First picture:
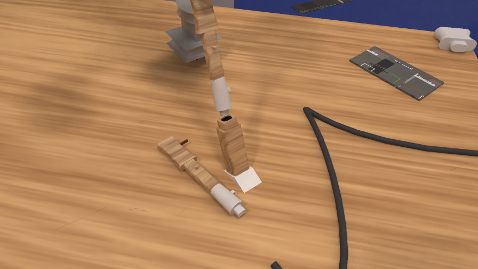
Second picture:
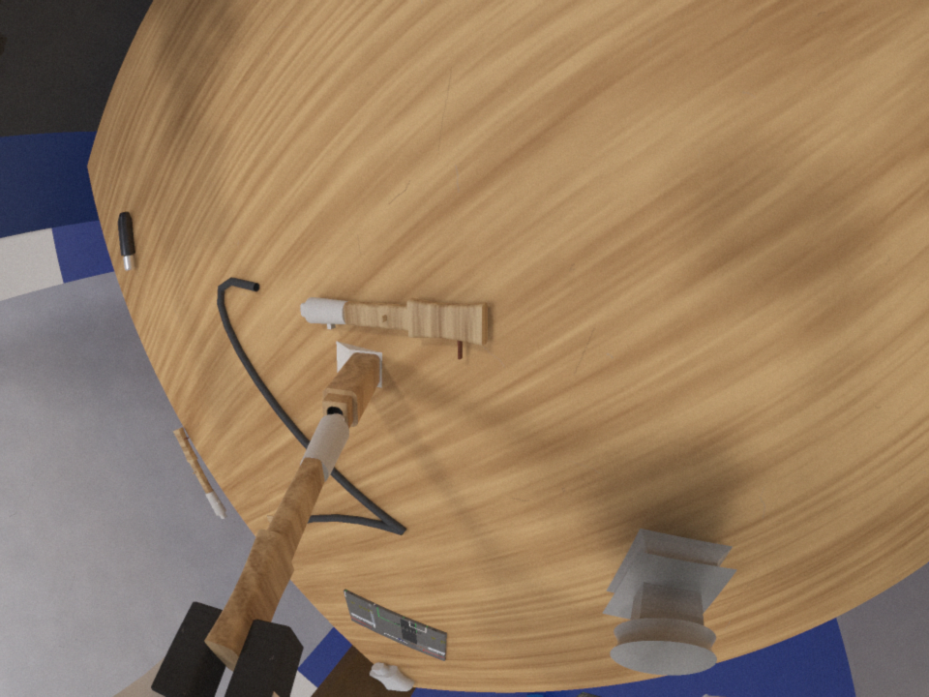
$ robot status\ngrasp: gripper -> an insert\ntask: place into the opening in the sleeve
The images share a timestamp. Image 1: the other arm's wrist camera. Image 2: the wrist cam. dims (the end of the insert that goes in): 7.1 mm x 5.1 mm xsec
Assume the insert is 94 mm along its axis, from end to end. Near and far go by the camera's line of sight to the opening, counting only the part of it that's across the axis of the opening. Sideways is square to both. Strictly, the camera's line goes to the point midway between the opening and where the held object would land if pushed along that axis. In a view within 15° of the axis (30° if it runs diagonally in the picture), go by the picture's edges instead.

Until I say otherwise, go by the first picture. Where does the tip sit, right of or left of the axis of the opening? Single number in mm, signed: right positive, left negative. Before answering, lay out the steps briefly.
Tip at (224, 114), opening at (226, 118)
Gap along the axis ≈ 2.6 mm
Pushed straight in, it lands at (225, 117)
Its miss has a component of 0.8 px left
Scale that way ≈ 1.33 px/mm
Offset = 0.8 / 1.33 = 0.6 mm
=> -0.6
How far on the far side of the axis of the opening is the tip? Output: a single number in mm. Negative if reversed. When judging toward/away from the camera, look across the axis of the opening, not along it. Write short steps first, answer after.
The first picture: tip at (224, 114), opening at (226, 118)
The second picture: tip at (338, 421), opening at (335, 416)
Let g be the gap along the axis, d the offset away from the first picture's camera, and s the offset to the right in the first picture
s ≈ -0.6 mm
In the first picture it looks 3.3 mm out along the axis: 0.91 g + 0.42 d = 3.3
In the second picture it looks 2.1 mm across the axis (right is positive): 1.0 d + 0.03 s = 2.1
Solving: g = 2.6 mm, d = 2.1 mm
=> 2.1
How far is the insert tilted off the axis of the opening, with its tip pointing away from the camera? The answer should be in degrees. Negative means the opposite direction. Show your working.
If it were straight, the insert would be seen about 66° from end-on
It's seen about 68° from end-on
Its rear end leans 68 - 66 = 2° away from the camera, so its tip points towards the camera
=> -2
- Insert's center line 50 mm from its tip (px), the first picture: (211, 48)
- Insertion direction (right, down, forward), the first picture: [0.18, 0.86, 0.48]
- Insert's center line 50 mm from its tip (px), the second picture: (291, 518)
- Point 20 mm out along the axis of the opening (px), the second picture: (316, 445)
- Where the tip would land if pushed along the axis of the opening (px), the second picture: (340, 418)
